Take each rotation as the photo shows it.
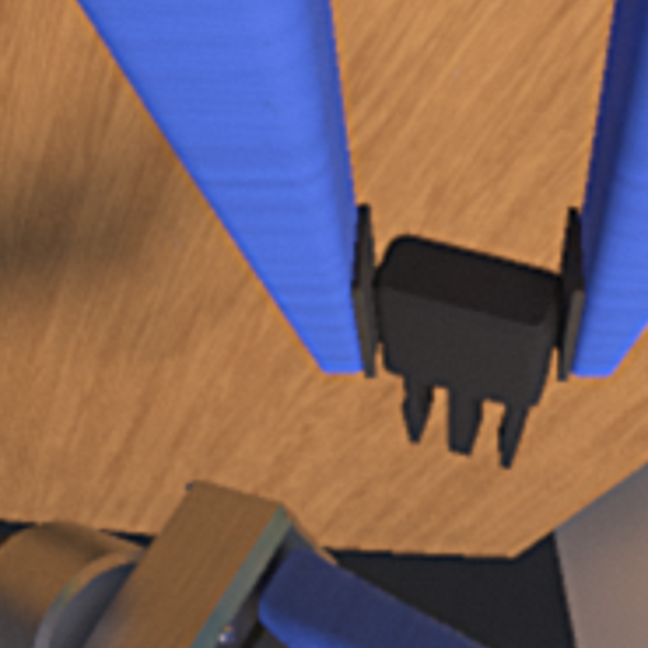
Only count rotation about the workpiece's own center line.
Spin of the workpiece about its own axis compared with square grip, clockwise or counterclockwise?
clockwise
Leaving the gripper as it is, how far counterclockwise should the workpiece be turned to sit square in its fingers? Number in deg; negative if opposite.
16
